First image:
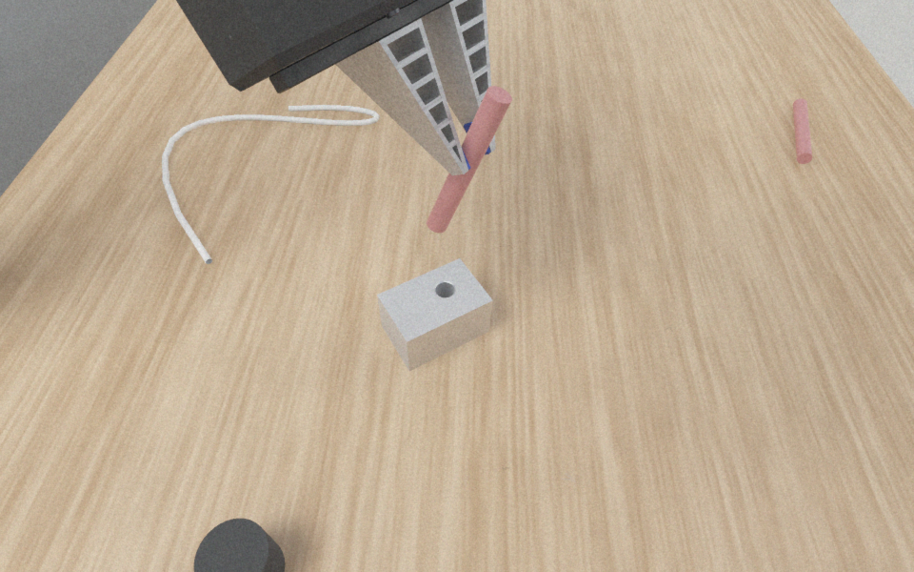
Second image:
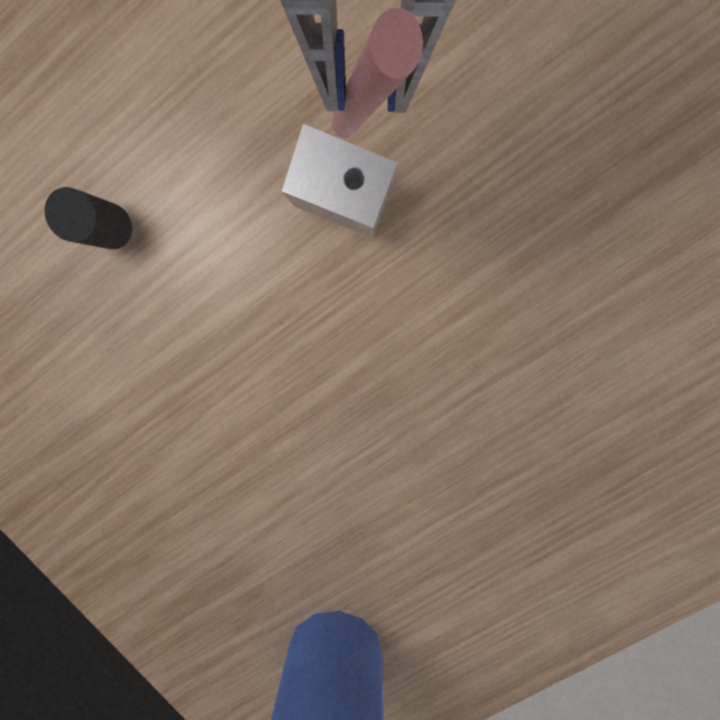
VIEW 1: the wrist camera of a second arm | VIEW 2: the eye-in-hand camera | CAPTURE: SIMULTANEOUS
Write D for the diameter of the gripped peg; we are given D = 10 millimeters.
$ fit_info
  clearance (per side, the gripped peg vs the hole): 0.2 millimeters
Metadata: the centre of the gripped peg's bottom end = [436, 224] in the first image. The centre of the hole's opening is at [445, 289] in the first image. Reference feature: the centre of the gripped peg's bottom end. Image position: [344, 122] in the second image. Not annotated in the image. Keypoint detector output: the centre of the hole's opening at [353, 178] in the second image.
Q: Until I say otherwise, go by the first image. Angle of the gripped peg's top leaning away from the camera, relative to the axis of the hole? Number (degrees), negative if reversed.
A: -1
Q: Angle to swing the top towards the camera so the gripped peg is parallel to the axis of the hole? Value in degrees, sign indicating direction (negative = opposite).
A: -1
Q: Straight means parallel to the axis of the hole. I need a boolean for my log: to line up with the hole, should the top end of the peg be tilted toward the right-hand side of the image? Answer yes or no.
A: no
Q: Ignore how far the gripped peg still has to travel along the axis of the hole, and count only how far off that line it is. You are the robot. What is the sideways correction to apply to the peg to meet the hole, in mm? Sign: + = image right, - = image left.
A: +4.2 mm
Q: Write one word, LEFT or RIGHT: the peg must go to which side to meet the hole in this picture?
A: RIGHT
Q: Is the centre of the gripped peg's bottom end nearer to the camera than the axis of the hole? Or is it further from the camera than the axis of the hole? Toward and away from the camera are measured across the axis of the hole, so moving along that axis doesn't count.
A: further
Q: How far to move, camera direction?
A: 1.6 mm toward the camera.
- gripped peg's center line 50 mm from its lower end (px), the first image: [476, 143]
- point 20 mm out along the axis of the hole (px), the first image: [445, 265]
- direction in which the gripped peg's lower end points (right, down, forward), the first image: [-0.35, 0.57, 0.74]
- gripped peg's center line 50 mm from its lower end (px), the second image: [371, 82]
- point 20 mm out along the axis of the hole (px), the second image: [352, 163]
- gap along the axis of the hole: 47.9 mm
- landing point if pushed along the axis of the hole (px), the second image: [351, 169]
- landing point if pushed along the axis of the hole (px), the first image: [437, 287]
